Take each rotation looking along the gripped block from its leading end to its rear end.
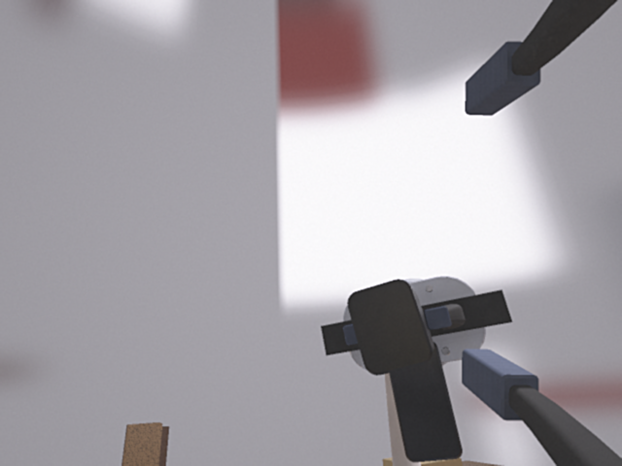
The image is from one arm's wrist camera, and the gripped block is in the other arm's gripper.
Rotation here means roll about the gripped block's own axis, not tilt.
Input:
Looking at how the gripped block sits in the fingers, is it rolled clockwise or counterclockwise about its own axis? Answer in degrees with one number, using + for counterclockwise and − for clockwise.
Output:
4
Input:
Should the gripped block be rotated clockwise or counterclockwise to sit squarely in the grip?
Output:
Clockwise
